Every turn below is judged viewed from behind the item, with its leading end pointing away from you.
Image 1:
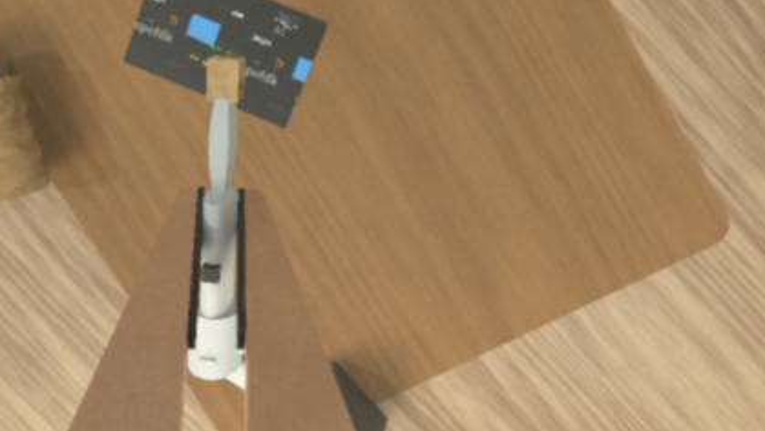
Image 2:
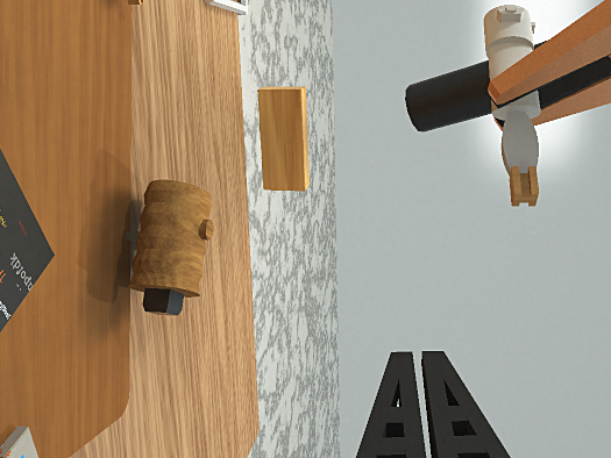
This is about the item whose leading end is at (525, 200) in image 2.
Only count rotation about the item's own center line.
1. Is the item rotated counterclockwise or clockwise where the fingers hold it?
Counterclockwise
